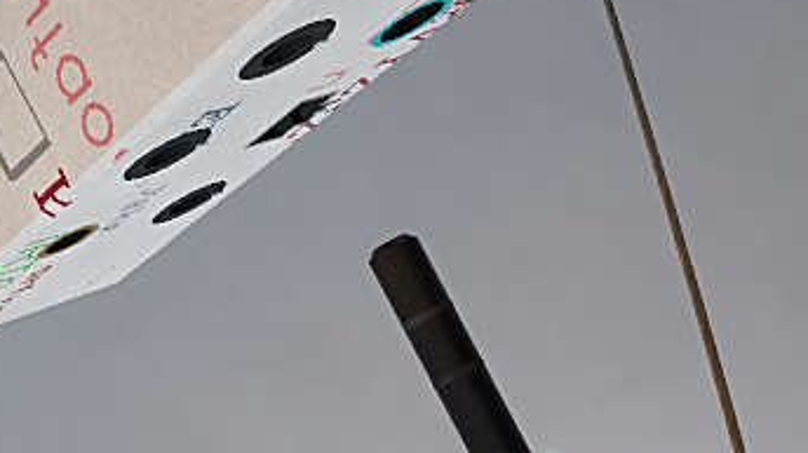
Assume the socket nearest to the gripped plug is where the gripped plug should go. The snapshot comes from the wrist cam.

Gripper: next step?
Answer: It's lined up and straight, so push it straight in.

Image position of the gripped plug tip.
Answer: (389, 243)

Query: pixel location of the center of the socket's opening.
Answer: (287, 49)

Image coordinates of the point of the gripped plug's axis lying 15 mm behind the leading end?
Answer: (450, 358)

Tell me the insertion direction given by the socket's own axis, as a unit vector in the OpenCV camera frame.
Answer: [-0.47, -0.88, -0.03]

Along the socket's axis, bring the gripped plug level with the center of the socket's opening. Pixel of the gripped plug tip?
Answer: (287, 50)

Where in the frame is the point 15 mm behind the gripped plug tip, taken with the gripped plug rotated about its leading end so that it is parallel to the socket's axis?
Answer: (450, 358)

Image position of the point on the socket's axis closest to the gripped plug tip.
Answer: (389, 243)
